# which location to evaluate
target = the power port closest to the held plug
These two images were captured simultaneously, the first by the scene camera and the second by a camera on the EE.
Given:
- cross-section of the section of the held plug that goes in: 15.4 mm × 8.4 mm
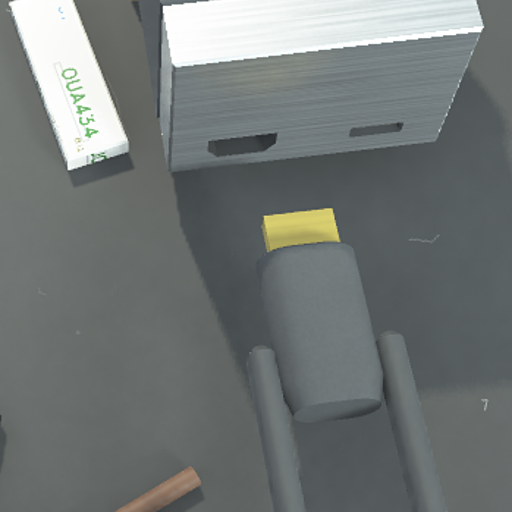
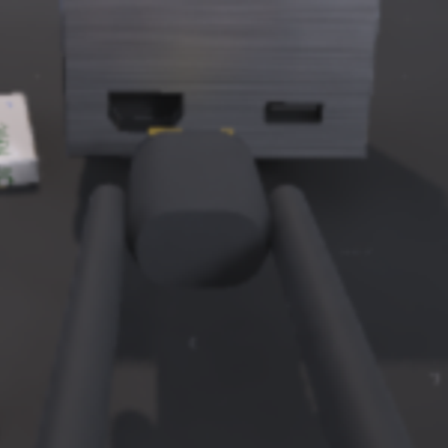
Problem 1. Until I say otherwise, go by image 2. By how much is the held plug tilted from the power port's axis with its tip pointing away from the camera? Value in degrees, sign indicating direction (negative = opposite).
4

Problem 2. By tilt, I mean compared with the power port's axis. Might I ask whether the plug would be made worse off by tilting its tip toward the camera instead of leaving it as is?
No

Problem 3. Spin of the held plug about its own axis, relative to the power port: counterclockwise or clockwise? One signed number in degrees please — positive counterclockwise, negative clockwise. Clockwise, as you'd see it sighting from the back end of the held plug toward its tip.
0

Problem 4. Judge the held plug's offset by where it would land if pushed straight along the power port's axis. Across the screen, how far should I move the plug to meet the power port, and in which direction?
8.9 mm to the left

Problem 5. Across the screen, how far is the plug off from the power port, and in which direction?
8.9 mm to the right

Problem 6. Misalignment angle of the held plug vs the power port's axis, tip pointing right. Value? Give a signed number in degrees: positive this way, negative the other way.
0
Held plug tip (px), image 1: (295, 220)
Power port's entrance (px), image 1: (241, 145)
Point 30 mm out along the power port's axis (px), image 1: (264, 265)
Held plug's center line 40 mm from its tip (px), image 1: (332, 388)
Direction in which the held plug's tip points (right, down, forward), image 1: [-0.09, -0.84, 0.53]
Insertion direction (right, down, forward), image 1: [-0.10, -0.88, 0.47]
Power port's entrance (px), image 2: (145, 112)
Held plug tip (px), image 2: (190, 150)
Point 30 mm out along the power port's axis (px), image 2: (142, 168)
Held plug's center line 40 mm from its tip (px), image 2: (199, 235)
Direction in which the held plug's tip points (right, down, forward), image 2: [-0.02, -0.30, 0.95]
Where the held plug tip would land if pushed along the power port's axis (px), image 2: (187, 115)
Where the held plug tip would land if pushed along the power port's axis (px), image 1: (280, 142)
